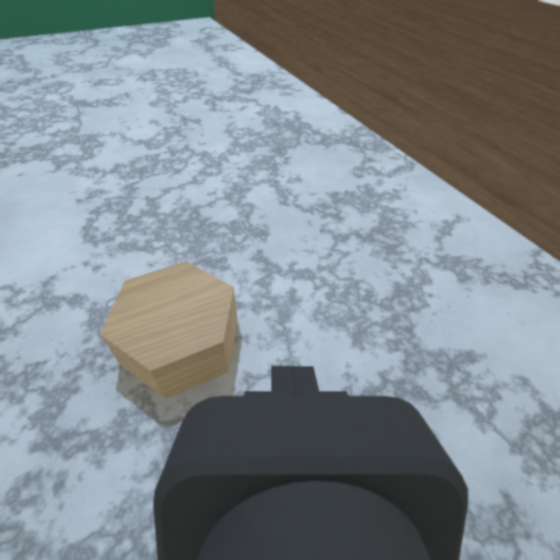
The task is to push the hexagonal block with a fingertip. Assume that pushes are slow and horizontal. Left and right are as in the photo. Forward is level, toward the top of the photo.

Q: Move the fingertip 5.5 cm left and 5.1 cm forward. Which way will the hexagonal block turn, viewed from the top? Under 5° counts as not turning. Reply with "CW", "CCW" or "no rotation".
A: CCW

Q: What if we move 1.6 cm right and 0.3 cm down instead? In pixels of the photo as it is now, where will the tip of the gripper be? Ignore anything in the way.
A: [323, 382]

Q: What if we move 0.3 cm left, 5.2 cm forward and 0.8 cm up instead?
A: [285, 288]

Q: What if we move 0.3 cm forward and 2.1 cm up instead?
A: [294, 351]

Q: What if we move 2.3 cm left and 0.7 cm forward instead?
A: [245, 366]

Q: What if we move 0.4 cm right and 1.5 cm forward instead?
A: [298, 352]

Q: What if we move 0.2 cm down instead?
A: [291, 381]
